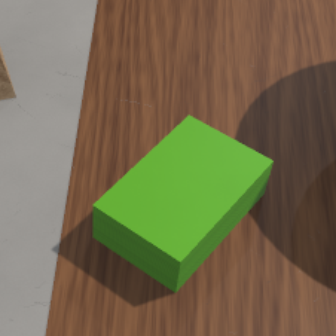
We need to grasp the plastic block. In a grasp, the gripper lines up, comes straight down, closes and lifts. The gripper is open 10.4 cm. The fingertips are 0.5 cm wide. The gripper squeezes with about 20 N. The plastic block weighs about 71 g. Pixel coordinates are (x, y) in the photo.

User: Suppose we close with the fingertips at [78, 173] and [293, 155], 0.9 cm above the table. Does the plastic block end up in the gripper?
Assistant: No.
